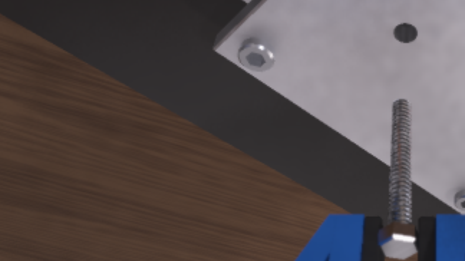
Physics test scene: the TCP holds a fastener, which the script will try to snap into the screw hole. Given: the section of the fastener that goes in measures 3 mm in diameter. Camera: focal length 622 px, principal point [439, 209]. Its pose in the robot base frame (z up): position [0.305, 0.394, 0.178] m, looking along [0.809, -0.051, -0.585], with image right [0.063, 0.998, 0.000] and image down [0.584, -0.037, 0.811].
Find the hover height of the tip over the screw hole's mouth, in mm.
17 mm

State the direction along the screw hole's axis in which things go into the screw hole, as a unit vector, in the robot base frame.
[0.00, 0.00, -1.00]

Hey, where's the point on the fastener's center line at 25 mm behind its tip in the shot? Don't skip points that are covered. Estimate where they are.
[399, 239]

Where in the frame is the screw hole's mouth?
[405, 33]

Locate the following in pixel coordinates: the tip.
[401, 105]

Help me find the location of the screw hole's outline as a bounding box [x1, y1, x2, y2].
[393, 23, 417, 42]

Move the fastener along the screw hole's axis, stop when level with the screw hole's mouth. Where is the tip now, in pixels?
[405, 32]

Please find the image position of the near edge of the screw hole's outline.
[406, 23]

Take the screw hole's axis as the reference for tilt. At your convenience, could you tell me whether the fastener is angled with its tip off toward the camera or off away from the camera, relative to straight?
Away

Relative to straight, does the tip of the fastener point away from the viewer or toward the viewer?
away

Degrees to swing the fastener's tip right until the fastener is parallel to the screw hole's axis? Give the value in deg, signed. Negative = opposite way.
1

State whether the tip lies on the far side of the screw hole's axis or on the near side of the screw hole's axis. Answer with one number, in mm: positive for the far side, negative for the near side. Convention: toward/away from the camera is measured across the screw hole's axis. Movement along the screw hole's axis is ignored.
0

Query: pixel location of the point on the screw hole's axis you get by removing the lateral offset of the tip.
[401, 106]

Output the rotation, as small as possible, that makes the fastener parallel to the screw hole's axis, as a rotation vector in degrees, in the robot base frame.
[2, 3, 0]

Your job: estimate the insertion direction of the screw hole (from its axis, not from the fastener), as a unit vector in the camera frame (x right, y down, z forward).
[0.00, -0.81, 0.59]

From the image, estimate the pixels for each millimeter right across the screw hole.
6.0

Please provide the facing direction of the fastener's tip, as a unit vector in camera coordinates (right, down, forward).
[-0.03, -0.78, 0.62]

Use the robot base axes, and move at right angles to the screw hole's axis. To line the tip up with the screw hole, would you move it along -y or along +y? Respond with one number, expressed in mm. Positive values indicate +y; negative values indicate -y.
0

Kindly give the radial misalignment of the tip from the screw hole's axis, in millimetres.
0 mm
